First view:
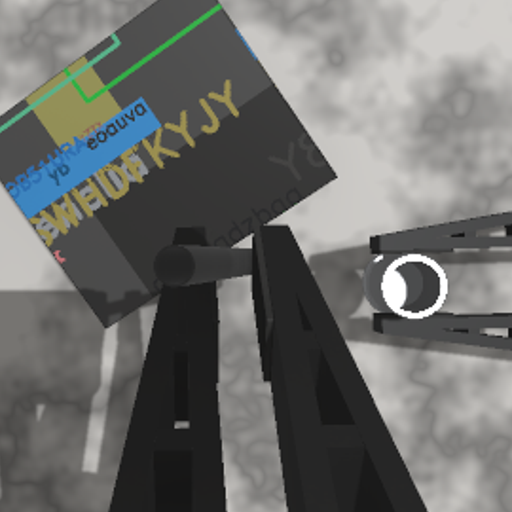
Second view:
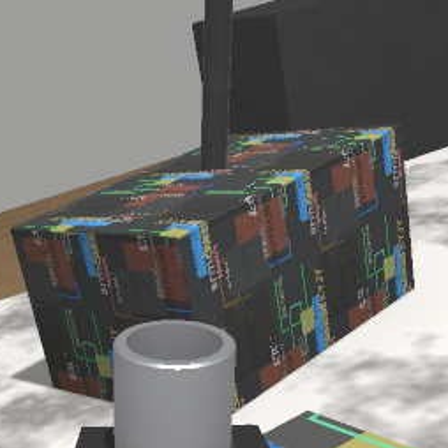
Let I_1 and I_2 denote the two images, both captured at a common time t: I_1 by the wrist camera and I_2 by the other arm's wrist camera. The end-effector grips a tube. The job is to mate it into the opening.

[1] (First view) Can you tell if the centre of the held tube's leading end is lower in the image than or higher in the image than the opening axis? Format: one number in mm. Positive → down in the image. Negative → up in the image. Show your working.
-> Tip at (295, 259), opening at (414, 286)
Gap along the axis ≈ 17.9 mm
Pushed straight in, it lands at (292, 258)
Its miss has a component of 27.5 px up in the image
Scale that way ≈ 3.6 px/mm
Offset = 27.5 / 3.6 = 7.6 mm
Final answer: -7.6
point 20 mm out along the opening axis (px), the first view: (426, 289)
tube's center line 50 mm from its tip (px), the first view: (276, 260)
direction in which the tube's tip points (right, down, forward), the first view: [0.23, 0.03, 0.97]
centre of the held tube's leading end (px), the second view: (213, 169)
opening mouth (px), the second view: (174, 341)
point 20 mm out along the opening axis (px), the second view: (177, 207)
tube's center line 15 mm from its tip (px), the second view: (216, 75)
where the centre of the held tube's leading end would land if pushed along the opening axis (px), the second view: (209, 270)
